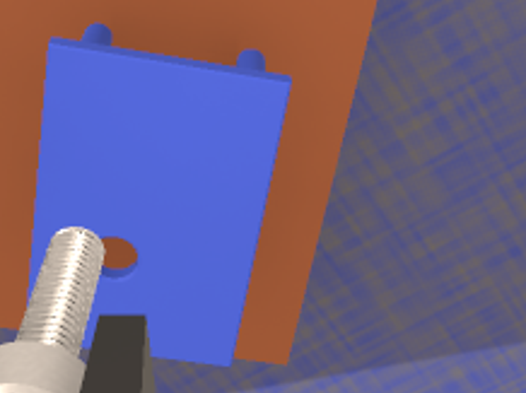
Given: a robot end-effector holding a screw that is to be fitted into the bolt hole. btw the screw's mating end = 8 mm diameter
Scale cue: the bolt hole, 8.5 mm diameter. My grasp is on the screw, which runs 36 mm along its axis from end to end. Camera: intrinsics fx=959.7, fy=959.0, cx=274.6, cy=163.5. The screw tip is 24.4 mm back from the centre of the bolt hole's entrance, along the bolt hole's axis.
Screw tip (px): (77, 248)
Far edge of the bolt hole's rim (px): (107, 279)
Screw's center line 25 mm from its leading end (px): (40, 371)
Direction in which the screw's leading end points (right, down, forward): [0.00, -0.51, 0.86]
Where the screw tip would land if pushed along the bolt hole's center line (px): (101, 166)
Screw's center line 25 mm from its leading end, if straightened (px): (44, 365)
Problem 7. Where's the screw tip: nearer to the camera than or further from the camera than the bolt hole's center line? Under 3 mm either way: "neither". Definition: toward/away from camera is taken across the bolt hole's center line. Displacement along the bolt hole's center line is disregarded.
Nearer
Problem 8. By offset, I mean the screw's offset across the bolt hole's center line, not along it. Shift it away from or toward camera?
Away
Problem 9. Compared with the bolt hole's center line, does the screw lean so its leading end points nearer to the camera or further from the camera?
Nearer
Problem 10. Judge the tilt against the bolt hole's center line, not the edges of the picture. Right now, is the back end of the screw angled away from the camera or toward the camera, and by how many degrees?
Away from the camera, 2 degrees
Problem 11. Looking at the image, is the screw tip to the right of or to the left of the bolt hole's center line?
Left
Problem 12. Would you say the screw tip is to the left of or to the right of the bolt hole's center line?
Left
